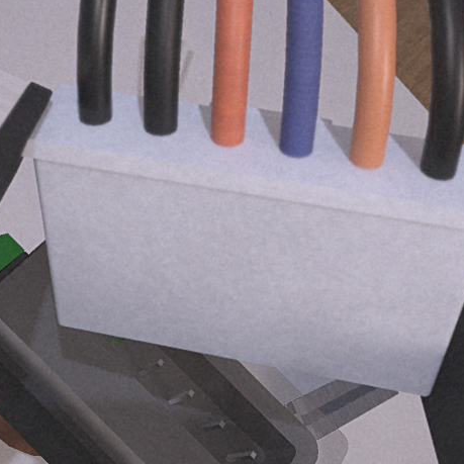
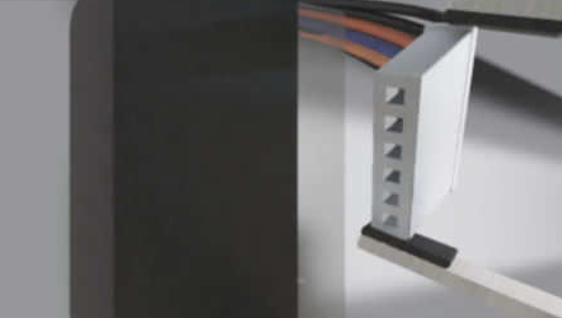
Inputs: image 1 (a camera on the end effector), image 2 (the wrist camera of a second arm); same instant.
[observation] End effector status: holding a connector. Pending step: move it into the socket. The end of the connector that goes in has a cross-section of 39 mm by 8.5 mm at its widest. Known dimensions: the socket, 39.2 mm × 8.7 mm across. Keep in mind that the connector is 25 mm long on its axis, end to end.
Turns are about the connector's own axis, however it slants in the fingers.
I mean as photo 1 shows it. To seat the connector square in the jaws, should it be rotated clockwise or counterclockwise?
counterclockwise

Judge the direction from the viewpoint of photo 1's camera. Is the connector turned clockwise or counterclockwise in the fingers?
clockwise

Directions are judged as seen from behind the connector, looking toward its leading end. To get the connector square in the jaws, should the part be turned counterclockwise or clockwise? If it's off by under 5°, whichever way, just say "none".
counterclockwise

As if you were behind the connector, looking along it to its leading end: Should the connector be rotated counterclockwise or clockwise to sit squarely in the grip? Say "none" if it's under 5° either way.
counterclockwise
